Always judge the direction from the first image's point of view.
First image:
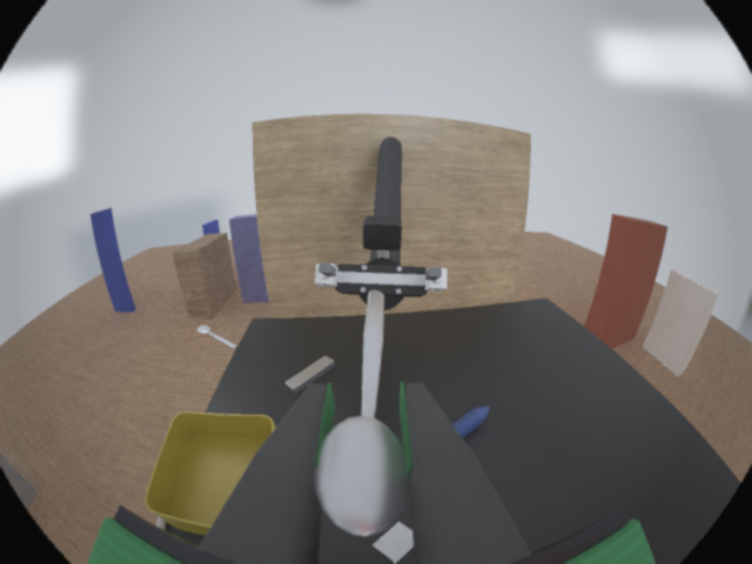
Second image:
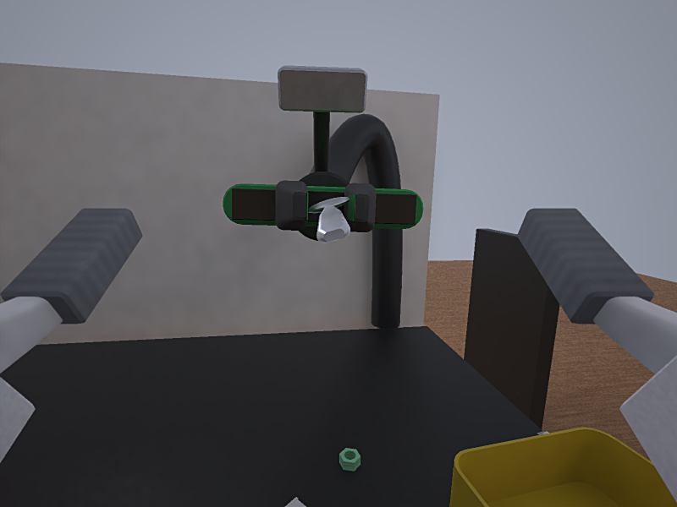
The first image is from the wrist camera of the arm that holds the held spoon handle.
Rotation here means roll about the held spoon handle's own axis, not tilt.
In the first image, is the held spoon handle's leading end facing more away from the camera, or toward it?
Away
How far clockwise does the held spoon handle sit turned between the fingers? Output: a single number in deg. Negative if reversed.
18
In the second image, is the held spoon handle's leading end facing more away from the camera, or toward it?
Toward
